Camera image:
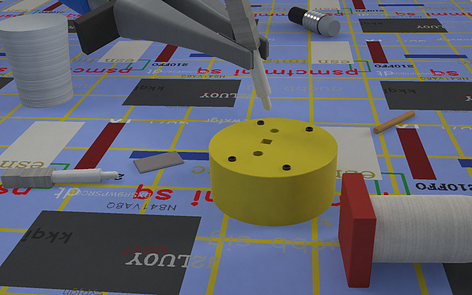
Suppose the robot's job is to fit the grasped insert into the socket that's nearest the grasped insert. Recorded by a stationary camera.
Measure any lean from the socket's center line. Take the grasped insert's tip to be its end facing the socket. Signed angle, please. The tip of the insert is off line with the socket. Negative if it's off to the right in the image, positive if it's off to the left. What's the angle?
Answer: -14°
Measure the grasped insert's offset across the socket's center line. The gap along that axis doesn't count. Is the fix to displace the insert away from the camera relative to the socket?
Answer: Yes
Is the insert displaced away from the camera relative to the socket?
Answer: No
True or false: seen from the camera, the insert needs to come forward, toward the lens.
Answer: False
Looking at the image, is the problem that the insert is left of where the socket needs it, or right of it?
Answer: It's left of it.
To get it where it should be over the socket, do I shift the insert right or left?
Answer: right
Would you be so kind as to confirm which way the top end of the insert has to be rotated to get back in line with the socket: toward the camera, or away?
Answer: Away
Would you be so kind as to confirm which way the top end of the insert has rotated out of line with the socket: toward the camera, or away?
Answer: Toward
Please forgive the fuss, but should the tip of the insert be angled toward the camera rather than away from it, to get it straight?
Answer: Yes
